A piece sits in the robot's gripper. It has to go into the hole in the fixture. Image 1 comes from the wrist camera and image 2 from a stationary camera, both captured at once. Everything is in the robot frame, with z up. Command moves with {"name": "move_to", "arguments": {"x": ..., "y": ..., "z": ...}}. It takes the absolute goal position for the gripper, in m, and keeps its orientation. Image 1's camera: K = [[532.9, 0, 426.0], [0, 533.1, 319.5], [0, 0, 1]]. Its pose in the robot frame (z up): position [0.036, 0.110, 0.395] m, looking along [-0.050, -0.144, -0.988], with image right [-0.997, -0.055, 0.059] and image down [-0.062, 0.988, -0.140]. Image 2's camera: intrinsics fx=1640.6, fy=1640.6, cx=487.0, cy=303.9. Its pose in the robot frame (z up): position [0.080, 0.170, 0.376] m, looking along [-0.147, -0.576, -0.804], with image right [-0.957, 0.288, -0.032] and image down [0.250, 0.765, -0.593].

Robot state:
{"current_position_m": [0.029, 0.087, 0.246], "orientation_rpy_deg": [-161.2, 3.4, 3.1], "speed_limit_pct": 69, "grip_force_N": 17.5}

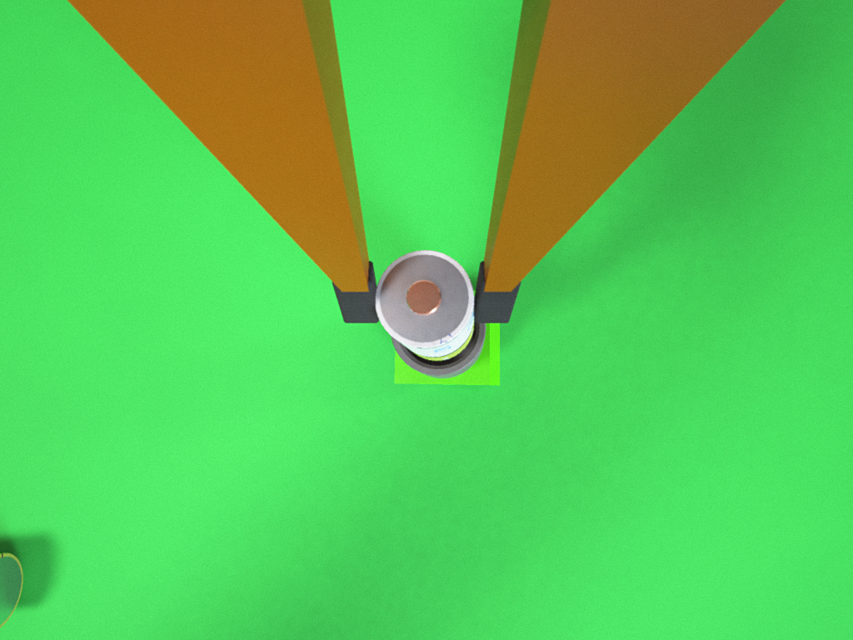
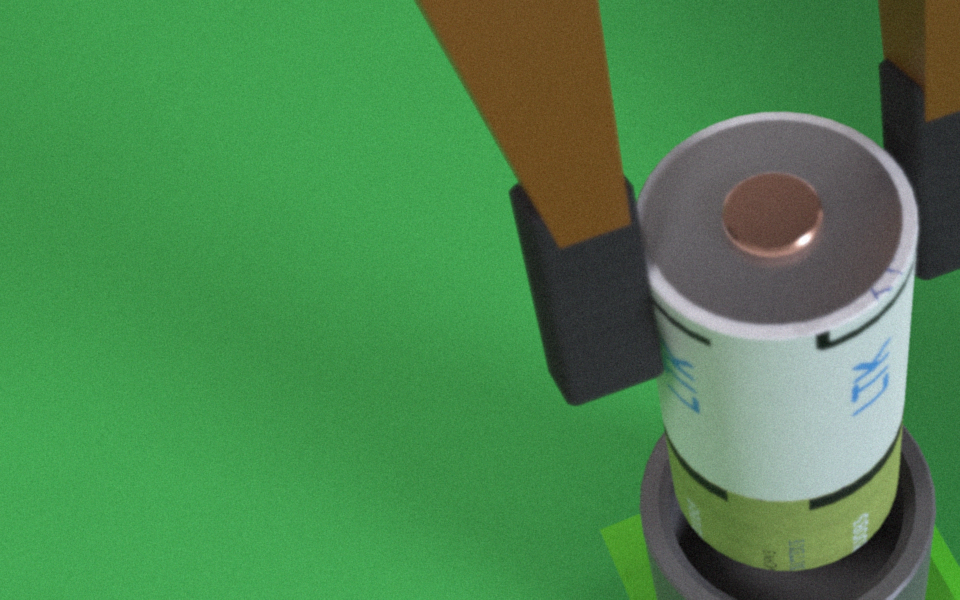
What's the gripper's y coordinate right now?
0.087
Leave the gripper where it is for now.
{"name": "move_to", "arguments": {"x": 0.029, "y": 0.087, "z": 0.246}}
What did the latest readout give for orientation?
[-161.2, 3.4, 3.1]
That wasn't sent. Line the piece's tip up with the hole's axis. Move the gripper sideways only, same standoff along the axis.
{"name": "move_to", "arguments": {"x": 0.029, "y": 0.087, "z": 0.246}}
